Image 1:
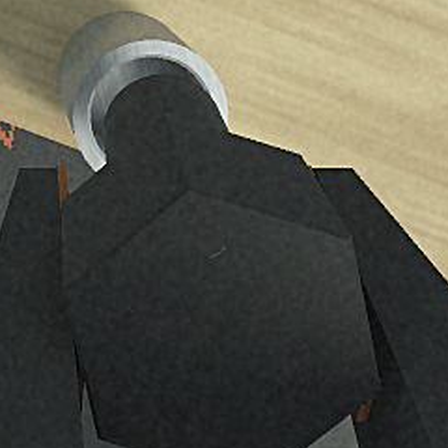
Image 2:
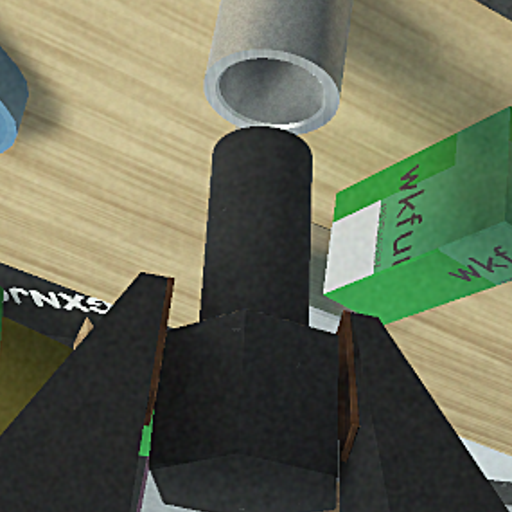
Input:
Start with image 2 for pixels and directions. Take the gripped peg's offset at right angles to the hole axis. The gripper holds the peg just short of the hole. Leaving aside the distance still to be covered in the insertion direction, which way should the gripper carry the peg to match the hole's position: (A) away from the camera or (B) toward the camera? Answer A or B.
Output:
B

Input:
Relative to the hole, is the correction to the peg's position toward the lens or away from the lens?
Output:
Toward the lens

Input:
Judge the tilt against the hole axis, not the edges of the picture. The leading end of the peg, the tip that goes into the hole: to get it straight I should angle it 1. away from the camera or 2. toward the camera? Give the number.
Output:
2

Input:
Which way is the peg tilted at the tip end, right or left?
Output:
Left

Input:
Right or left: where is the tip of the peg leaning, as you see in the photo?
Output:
left
